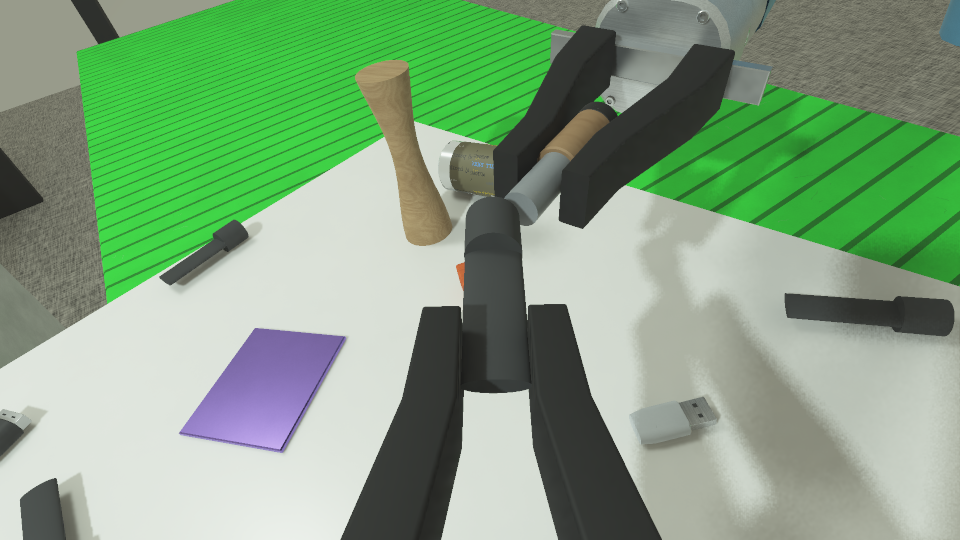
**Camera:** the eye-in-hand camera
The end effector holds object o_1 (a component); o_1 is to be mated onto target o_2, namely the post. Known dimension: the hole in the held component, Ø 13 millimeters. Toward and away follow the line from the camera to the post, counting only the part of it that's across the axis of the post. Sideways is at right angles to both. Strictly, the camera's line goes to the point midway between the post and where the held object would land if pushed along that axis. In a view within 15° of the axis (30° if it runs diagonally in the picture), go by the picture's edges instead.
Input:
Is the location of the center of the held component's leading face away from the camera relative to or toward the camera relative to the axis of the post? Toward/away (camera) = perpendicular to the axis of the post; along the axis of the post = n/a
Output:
away
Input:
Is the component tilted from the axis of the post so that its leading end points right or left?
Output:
left
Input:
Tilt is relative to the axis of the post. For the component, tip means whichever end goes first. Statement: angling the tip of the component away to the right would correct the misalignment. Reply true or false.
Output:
true
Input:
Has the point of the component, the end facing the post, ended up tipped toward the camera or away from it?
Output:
Away from it
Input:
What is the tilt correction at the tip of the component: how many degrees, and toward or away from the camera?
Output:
21° toward the camera
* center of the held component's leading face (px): [492, 218]
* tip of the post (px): [520, 209]
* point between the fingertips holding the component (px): [495, 334]
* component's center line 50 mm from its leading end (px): [495, 340]
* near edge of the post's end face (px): [530, 199]
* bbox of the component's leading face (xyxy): [465, 196, 519, 239]
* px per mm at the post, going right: 3.2
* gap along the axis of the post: 6.1 mm
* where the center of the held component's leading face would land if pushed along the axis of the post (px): [502, 208]
